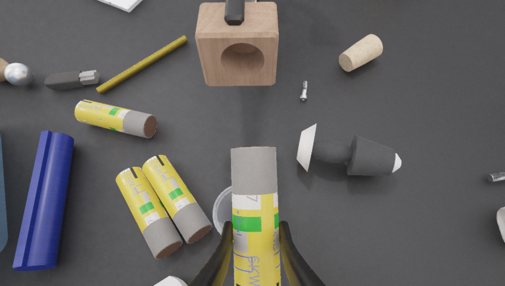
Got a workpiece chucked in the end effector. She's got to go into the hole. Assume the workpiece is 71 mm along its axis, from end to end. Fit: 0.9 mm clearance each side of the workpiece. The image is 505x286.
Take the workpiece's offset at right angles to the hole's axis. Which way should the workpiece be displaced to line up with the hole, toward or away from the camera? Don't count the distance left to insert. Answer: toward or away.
toward

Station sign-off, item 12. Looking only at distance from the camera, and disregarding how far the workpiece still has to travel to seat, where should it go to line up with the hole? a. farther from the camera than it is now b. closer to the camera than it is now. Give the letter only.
b

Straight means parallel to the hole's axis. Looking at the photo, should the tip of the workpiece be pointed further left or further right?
It should be pointed further right.

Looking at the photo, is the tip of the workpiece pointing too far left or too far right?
It's pointing too far left.

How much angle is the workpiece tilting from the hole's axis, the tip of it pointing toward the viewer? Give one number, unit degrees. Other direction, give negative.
27

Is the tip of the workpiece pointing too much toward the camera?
Yes

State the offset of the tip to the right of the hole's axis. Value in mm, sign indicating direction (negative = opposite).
6

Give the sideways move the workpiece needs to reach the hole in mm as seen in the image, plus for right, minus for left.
-6 mm

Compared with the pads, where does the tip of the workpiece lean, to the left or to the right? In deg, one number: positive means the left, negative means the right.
1
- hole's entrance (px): x=242, y=60
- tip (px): x=253, y=147
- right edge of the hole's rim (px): x=264, y=61
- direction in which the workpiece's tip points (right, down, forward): [-0.03, -1.00, 0.06]
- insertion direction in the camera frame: [0.00, -0.86, 0.51]
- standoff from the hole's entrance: 47 mm
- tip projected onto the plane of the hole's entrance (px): x=253, y=73
